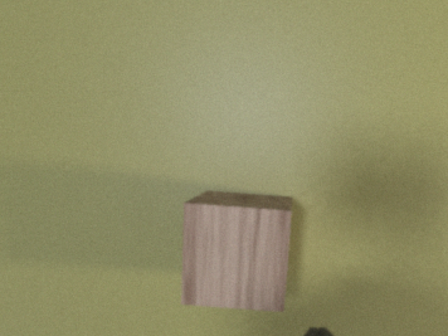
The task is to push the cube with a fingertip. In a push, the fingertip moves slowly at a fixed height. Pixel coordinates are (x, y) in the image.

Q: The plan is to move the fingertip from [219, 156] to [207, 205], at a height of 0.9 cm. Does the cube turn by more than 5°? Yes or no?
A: Yes
